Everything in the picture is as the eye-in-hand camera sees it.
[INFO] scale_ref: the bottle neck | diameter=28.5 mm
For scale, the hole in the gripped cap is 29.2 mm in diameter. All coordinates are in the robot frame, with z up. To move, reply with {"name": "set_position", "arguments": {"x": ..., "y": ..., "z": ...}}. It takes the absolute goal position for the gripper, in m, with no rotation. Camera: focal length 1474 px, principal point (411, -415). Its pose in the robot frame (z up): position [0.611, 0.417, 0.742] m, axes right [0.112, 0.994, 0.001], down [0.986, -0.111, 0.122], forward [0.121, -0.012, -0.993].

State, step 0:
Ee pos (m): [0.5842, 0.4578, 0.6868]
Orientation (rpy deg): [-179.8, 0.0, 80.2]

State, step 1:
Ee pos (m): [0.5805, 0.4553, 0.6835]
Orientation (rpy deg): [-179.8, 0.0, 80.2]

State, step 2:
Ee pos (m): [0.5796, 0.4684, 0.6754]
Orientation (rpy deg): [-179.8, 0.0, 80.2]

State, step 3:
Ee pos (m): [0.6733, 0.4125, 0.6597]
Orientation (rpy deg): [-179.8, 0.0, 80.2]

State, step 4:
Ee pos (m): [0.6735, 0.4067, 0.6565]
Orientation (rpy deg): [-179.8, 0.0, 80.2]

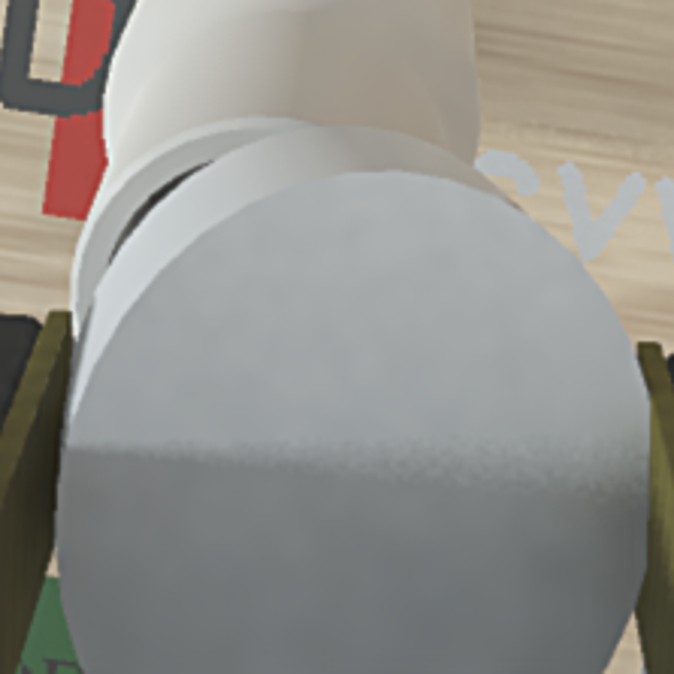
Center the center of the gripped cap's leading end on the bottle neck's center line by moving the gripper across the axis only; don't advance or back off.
{"name": "set_position", "arguments": {"x": 0.6740, "y": 0.4010, "z": 0.6565}}
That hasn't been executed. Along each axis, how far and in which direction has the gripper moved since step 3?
[0.0002, -0.0058, -0.0032]
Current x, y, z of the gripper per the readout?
[0.6735, 0.4067, 0.6565]
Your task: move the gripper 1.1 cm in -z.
{"name": "set_position", "arguments": {"x": 0.6735, "y": 0.4067, "z": 0.6455}}
